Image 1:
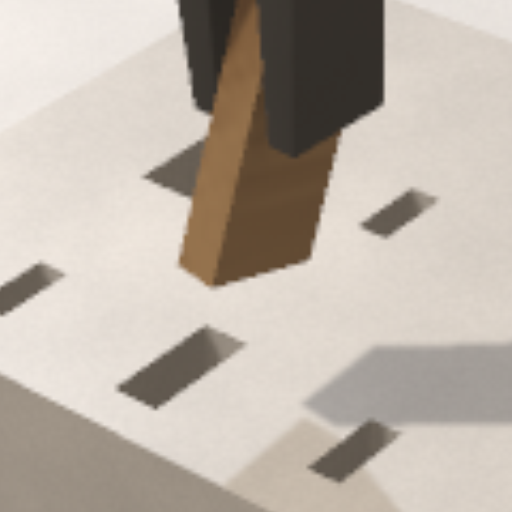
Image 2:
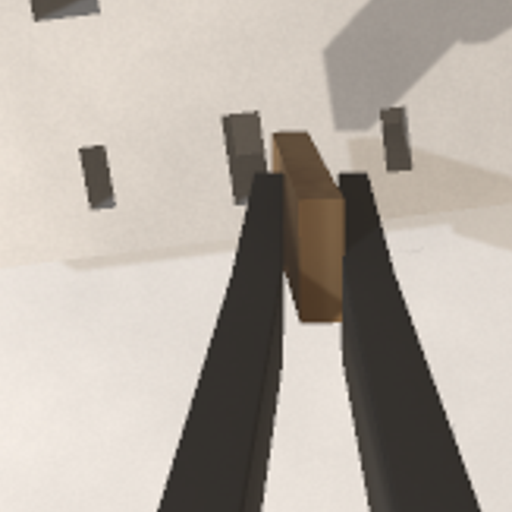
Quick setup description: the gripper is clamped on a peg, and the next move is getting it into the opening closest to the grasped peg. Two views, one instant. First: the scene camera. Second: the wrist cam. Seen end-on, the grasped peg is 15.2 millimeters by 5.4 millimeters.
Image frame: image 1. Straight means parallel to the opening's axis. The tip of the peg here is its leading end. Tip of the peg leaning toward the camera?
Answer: Yes
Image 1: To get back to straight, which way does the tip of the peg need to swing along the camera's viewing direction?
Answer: Away from the camera
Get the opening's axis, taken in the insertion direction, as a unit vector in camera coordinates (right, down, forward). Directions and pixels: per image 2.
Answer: [-0.03, -0.31, 0.95]
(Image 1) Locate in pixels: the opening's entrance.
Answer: (181, 366)
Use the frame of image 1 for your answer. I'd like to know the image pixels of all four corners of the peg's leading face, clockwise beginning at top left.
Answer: (177, 265), (275, 238), (309, 260), (211, 288)
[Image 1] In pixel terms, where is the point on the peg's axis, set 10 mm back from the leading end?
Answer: (263, 181)
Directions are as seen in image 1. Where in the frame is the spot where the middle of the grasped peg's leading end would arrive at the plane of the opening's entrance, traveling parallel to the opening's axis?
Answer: (244, 379)
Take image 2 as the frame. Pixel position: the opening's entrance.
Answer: (246, 158)
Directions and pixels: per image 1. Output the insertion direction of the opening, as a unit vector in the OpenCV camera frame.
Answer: [0.01, 0.89, 0.45]
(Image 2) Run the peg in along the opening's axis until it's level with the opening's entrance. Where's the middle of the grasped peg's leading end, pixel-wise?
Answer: (287, 139)
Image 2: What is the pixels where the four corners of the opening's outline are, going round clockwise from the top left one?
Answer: (220, 115), (259, 110), (272, 201), (234, 205)
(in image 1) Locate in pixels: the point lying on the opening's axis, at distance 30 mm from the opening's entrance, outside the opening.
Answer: (179, 135)
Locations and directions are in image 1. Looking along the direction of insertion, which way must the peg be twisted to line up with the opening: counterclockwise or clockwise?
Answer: counterclockwise
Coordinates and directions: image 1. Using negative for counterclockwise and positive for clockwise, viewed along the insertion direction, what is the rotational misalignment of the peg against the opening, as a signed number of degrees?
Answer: +7°
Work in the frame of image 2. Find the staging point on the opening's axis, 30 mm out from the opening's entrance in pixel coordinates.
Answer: (245, 251)
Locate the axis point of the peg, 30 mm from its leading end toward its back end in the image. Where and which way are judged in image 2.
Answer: (312, 238)
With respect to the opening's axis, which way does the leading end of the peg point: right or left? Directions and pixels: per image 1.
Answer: Left
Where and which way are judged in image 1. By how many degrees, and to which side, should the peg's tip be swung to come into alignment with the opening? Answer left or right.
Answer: 12 degrees, right
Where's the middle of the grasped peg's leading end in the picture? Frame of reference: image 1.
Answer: (244, 262)
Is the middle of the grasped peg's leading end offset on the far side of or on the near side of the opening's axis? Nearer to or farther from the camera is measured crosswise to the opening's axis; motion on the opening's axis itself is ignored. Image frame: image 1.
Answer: Near side
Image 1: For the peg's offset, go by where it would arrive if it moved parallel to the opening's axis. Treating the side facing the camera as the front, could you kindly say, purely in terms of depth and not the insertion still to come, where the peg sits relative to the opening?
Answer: In front of it
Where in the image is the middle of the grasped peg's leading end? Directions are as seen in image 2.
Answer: (290, 182)
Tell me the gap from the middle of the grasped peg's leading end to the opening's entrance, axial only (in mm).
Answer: 15.4 mm
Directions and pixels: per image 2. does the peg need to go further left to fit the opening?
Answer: yes
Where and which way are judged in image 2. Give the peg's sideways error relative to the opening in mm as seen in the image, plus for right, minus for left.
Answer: +6.6 mm
